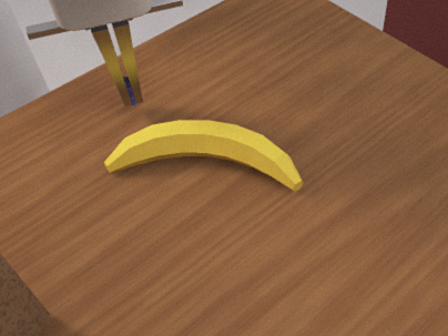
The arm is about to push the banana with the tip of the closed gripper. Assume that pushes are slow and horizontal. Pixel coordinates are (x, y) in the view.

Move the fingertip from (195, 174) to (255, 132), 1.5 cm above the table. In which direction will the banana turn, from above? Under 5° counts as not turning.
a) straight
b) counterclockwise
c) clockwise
b
